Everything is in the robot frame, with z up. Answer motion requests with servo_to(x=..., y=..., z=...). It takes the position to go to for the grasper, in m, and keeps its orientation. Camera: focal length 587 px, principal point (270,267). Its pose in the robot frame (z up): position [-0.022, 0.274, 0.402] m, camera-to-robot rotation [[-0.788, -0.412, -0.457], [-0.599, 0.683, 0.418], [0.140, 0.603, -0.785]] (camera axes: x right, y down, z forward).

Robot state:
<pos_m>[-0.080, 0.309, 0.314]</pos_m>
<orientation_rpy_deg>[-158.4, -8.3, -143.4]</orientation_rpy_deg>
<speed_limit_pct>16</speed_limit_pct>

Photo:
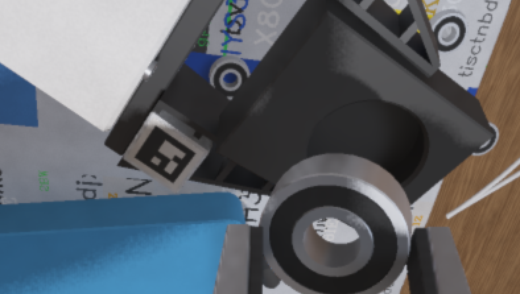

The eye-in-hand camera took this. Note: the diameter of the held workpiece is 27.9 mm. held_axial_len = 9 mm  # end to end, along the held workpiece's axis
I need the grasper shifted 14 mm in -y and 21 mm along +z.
servo_to(x=-0.080, y=0.295, z=0.335)
